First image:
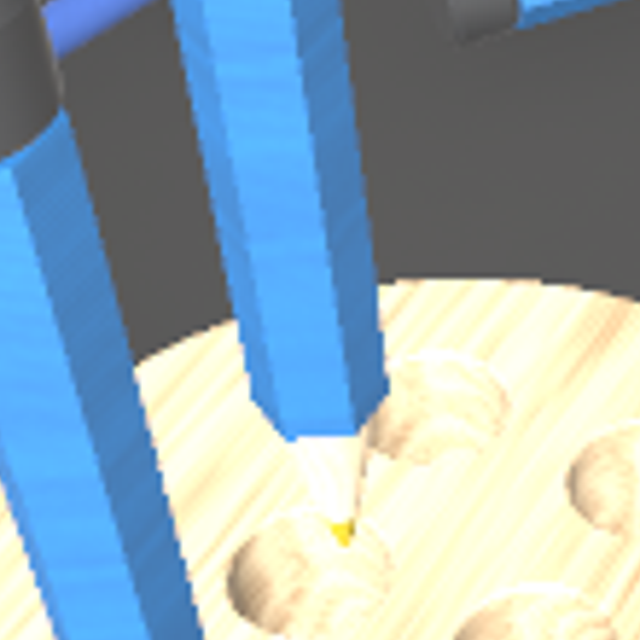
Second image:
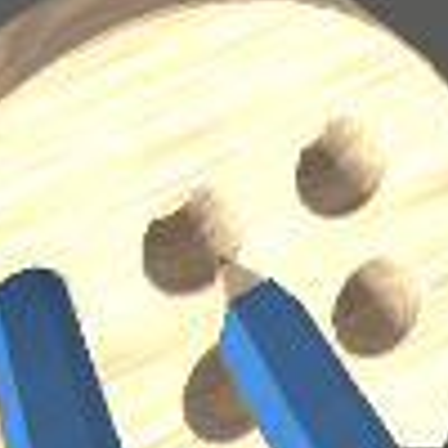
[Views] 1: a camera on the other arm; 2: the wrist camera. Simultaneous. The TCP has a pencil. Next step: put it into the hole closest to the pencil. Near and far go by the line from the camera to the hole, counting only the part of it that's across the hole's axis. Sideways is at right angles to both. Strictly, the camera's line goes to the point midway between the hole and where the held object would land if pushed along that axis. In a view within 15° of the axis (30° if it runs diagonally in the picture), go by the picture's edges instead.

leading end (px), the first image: (345, 542)
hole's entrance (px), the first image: (308, 569)
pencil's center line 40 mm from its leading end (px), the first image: (278, 140)
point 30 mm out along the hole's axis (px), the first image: (253, 288)
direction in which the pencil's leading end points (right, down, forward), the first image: [0.03, 0.67, 0.74]
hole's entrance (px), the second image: (196, 241)
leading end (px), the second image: (221, 259)
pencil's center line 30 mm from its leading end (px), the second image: (297, 387)
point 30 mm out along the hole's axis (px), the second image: (266, 362)
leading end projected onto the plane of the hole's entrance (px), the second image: (216, 251)
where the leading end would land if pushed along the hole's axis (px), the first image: (348, 562)
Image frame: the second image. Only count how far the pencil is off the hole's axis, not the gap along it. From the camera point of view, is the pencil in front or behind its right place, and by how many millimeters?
Behind, 3 mm
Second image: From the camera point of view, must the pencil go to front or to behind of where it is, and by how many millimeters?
To front, 3 mm
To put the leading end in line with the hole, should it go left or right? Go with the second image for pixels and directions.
left
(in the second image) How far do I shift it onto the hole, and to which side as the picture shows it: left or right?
1 mm to the left
